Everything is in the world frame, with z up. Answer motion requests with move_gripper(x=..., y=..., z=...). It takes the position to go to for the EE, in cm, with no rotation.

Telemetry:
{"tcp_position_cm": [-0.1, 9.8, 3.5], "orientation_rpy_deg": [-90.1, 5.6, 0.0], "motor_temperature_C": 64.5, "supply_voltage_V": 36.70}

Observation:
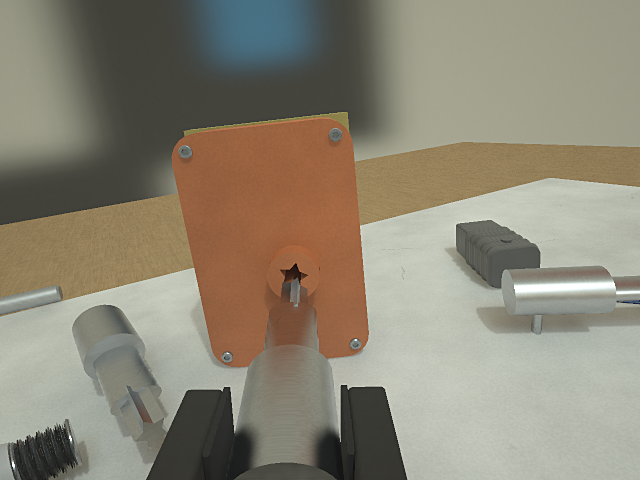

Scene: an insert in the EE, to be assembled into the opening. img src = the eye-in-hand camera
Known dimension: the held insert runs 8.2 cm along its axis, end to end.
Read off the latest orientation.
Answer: [-90.1, 5.6, 0.0]
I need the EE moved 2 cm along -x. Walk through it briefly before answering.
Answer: Now at [-0.1, 9.8, 3.5]
Move by [-2.0, 0.0, 0.0]
x: -0.1 - 2.0 = -2.1
y: 9.8 + 0.0 = 9.8
z: 3.5 + 0.0 = 3.5
So: move_gripper(x=-2.1, y=9.8, z=3.5)
